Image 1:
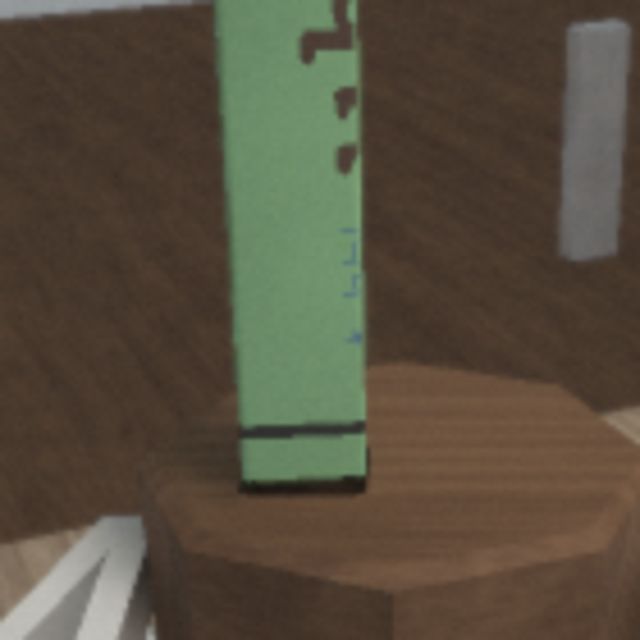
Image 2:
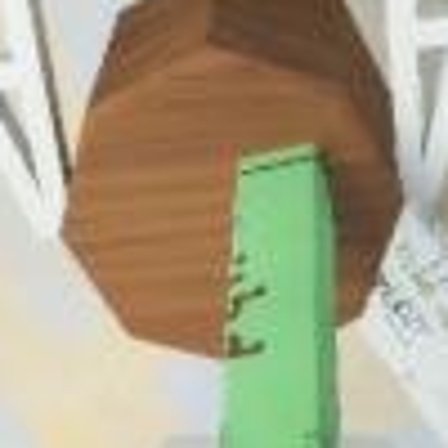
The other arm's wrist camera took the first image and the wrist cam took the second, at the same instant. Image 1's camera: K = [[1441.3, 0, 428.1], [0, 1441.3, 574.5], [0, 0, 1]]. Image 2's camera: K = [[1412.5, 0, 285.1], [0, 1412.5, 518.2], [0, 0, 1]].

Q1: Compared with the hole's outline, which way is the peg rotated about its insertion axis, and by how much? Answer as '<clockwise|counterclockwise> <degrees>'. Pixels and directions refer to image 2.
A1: counterclockwise 8
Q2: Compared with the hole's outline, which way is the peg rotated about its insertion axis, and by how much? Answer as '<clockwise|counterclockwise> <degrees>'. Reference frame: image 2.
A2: counterclockwise 8
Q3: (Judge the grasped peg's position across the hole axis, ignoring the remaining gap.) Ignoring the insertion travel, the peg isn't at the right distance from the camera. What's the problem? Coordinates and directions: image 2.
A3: It's too close to the camera.
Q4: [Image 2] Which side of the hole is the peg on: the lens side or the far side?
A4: the lens side
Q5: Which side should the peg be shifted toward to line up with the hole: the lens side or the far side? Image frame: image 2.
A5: the far side
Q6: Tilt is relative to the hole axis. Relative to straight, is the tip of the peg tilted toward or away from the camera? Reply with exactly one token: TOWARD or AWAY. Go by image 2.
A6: TOWARD
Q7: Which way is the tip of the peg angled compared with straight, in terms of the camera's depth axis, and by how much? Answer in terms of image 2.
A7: Toward the camera, 3°
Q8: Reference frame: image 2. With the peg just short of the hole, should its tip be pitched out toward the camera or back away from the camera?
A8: Back away from the camera
